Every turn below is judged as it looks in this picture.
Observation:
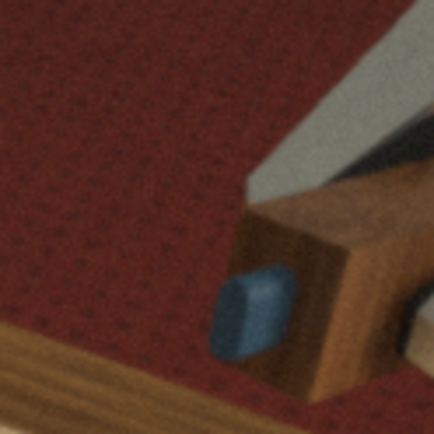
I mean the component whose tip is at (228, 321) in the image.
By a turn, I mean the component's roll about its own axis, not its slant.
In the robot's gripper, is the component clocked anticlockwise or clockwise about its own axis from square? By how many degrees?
11.6° anticlockwise
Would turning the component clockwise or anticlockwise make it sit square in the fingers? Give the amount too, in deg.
11.6° clockwise
